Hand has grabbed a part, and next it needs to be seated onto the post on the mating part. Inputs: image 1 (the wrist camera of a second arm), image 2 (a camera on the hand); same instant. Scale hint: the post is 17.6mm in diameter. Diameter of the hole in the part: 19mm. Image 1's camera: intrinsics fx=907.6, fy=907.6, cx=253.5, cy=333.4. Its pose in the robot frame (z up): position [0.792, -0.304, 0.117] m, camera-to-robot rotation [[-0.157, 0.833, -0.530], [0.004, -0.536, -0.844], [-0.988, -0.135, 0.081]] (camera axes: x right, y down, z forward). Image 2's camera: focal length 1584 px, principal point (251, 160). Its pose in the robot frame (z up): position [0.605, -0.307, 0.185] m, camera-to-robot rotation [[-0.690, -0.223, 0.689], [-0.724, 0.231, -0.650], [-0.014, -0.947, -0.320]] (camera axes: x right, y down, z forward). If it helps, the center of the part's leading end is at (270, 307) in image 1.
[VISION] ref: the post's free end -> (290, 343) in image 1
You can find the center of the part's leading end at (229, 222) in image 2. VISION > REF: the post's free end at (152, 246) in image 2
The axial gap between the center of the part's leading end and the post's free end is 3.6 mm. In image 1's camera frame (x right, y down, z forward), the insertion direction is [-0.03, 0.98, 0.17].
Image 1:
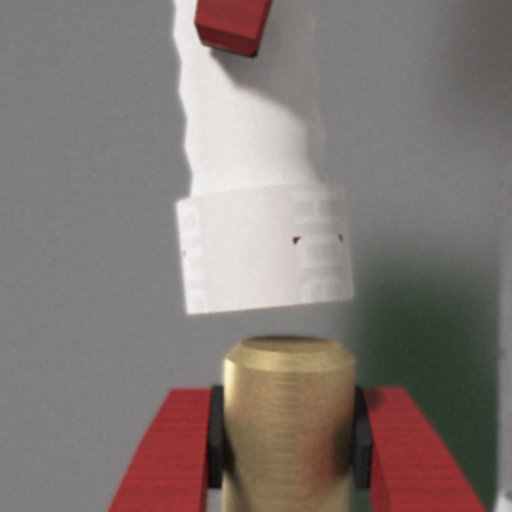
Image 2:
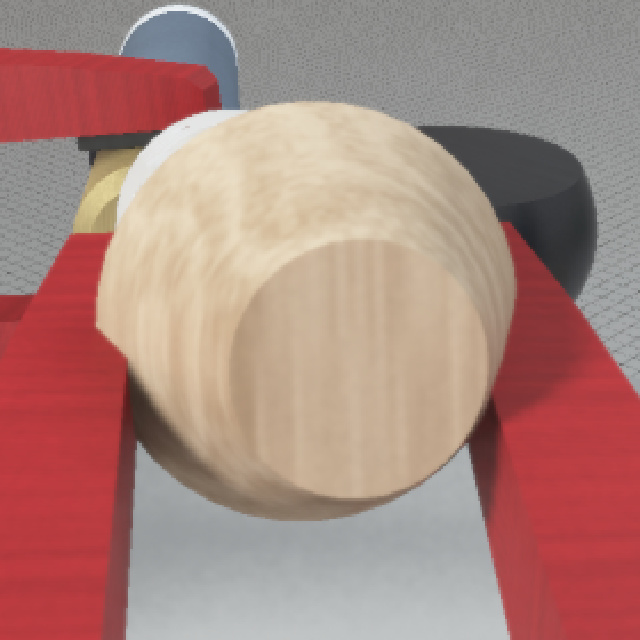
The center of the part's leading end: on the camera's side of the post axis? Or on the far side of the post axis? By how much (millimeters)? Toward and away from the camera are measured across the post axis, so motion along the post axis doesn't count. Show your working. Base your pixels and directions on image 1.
Image 1: leading end at (270, 307), post at (290, 343)
Image 2: leading end at (229, 222), post at (152, 246)
Let g be the gap along the axis, d the offset away from image 1's camera, and s the offset to the right in image 1
s ≈ -2.9 mm
In image 1 it looks 5.1 mm out along the axis: 0.98 g + 0.18 d = 5.1
In image 2 it looks 7.7 mm across the axis (right is positive): 0.97 d + 0.24 s = 7.7
Solving: g = 3.6 mm, d = 8.7 mm
=> Far side, 8.7 mm
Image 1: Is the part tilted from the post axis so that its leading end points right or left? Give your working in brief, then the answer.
Leading end at (270, 307)
30 mm back along its center line: (250, 97)
If it were straight, that would be at (277, 92)
The difference has a component of 27.2 px left
At about 7.15 px/mm, that's 27.2 / 7.15 = 3.8 mm
Its tail end leans asin(3.8 / 30) = 7° that way, so its leading end points right
=> Right
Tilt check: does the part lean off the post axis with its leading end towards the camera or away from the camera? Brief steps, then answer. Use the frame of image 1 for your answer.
If it were straight, the part would be seen about 82° from end-on
It's seen about 89° from end-on
Its tail end leans 89 - 82 = 7° away from the camera, so its leading end points towards the camera
=> Towards
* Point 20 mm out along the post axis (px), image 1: (296, 193)
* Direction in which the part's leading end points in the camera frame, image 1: [0.10, 0.99, 0.04]
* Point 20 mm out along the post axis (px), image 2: (143, 305)
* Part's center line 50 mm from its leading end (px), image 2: (307, 310)
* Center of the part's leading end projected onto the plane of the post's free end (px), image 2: (229, 213)
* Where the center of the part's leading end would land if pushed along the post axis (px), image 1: (270, 332)
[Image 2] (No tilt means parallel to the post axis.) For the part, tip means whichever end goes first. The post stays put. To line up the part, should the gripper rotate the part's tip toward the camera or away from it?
Rotate the tip 8° toward the camera.
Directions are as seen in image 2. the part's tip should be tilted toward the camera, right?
yes
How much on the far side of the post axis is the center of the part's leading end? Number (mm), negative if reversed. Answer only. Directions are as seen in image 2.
-4.3
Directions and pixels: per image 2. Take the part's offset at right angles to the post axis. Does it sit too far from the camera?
No.
